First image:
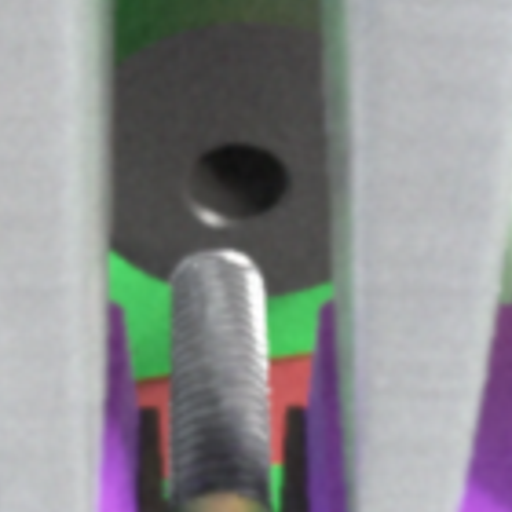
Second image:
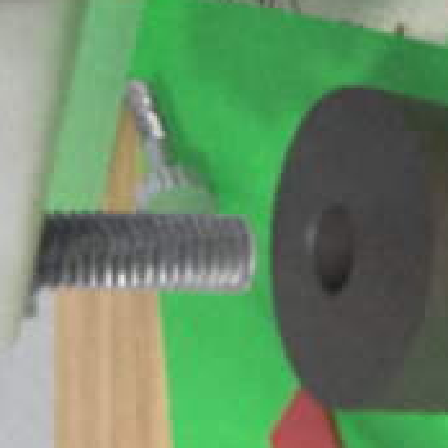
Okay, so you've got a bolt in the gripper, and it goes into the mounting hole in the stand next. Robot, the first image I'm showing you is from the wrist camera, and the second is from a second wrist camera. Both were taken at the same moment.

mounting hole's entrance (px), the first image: (237, 186)
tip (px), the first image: (215, 281)
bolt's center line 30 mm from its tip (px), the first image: (219, 465)
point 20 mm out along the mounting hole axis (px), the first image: (240, 290)
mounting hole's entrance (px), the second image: (329, 248)
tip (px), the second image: (242, 254)
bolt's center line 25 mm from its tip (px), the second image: (75, 250)
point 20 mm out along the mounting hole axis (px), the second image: (199, 237)
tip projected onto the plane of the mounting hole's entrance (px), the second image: (302, 259)
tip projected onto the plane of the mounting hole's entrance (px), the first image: (215, 231)
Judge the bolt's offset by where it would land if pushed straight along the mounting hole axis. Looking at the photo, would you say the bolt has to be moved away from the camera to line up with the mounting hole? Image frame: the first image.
No
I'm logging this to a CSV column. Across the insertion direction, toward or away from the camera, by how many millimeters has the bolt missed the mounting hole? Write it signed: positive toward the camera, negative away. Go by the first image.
-7.7
